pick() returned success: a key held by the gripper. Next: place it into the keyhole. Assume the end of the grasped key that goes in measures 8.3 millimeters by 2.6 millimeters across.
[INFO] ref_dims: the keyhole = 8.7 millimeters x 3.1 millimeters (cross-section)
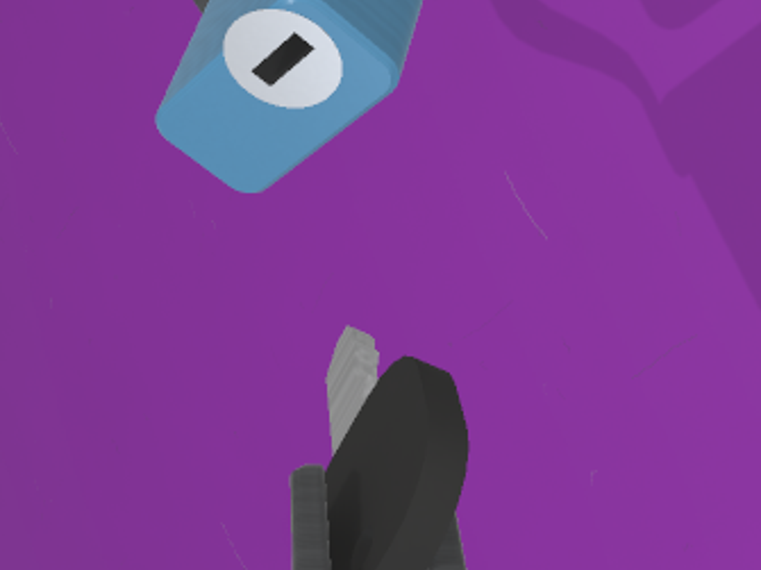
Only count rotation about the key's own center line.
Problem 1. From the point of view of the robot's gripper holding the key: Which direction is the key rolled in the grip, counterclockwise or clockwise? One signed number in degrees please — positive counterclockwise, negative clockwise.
-27.3
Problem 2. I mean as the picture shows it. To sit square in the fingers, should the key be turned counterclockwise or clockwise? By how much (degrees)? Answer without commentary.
27.3° counterclockwise
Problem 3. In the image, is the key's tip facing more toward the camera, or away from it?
Away
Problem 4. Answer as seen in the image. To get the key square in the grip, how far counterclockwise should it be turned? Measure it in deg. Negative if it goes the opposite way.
27.3
